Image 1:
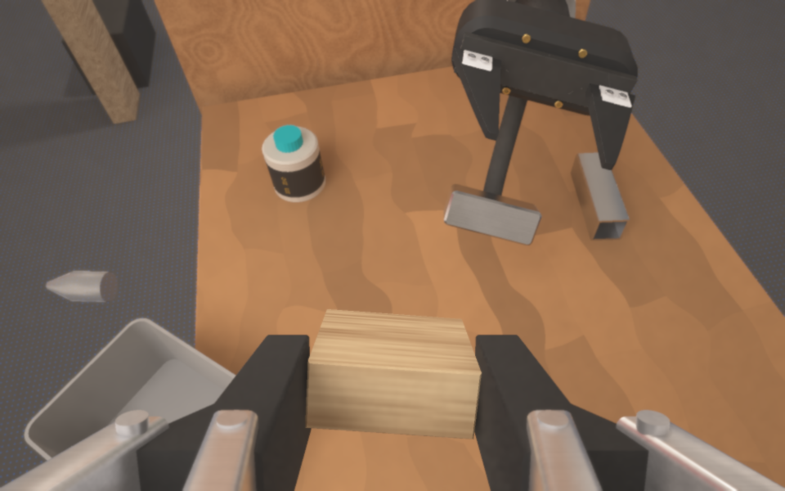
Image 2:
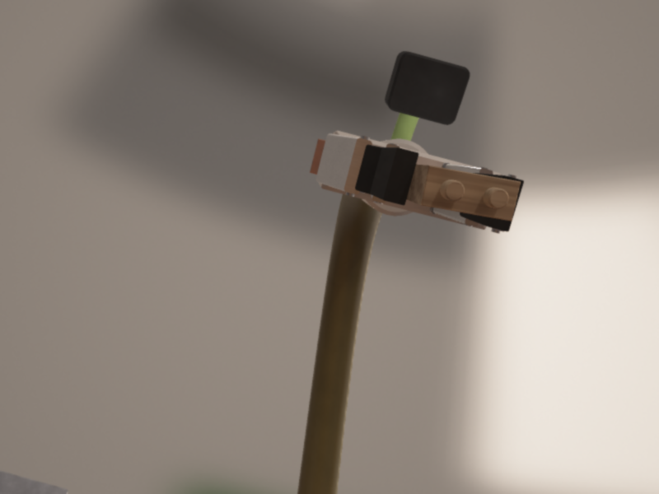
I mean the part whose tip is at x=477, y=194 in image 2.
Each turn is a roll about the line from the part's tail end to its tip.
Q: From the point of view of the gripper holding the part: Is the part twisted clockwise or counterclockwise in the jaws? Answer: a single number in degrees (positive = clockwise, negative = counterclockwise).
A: 4.4
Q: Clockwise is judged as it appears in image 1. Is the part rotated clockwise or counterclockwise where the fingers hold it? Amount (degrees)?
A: clockwise, 4.4°
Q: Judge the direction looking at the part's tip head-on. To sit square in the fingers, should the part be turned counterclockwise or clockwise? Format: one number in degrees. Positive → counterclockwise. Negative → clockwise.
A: -4.4
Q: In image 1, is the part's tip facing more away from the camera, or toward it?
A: away
